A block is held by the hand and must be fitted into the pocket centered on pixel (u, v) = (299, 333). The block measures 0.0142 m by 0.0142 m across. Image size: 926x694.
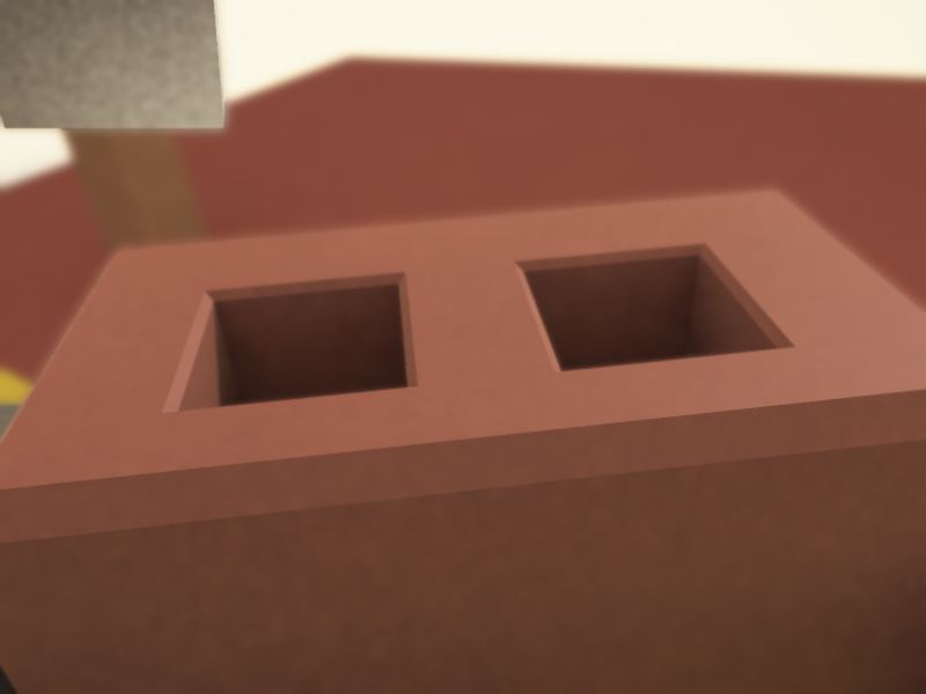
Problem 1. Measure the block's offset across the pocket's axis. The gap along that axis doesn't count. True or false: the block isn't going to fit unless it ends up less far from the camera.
True
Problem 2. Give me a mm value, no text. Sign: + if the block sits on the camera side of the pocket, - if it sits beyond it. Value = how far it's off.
-8.9
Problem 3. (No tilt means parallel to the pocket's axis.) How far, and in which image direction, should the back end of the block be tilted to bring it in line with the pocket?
7° to the left
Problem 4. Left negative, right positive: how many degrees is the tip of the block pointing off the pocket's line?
-7°
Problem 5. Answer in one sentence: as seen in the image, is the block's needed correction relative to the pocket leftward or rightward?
Its needed correction is rightward.
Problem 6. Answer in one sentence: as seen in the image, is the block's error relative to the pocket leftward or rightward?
Its error is leftward.
